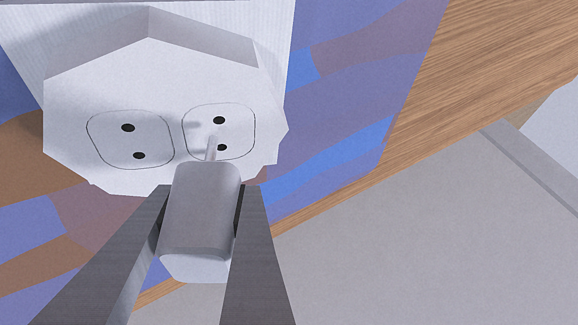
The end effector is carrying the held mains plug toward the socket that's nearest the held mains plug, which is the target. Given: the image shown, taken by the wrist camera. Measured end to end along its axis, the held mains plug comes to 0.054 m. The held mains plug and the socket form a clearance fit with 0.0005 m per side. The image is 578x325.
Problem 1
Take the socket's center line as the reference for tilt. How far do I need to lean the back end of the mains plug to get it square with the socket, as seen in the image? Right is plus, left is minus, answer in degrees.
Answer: 12°
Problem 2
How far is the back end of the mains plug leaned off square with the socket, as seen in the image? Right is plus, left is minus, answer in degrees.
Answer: -12°
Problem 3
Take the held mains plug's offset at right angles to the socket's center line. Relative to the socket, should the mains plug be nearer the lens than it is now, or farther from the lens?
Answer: Nearer
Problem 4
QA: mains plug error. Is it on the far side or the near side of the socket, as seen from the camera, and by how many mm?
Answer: Far side, 1.8 mm
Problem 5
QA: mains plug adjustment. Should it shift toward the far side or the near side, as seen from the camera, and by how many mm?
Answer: Near side, 1.8 mm
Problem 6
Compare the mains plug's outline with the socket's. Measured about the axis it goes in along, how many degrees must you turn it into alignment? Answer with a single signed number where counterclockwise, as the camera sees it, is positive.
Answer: -5 degrees
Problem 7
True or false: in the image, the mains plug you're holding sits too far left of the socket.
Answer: True
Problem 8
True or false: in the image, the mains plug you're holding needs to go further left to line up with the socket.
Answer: False
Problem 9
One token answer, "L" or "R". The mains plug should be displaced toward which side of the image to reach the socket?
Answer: R
